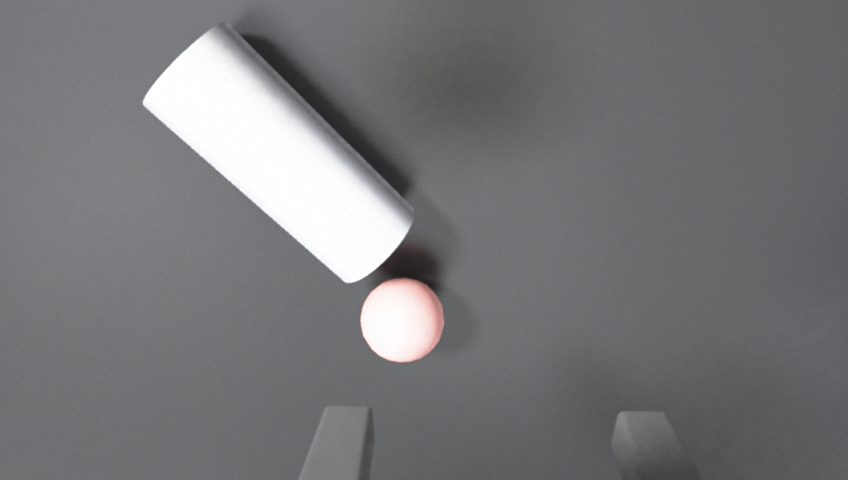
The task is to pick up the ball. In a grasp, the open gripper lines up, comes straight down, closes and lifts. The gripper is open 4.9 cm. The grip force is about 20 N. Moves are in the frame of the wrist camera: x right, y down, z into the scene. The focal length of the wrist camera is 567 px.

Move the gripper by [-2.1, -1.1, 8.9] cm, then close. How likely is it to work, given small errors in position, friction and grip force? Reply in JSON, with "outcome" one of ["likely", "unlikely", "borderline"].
{"outcome": "borderline"}

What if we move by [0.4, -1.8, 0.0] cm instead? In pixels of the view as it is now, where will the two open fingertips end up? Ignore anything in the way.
[393, 338] and [634, 341]

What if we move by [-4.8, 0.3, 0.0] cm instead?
[139, 438] and [376, 443]

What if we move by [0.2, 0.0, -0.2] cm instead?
[384, 428] and [629, 433]

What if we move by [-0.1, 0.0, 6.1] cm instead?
[386, 361] and [543, 363]

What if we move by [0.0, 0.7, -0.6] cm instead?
[371, 468] and [624, 474]
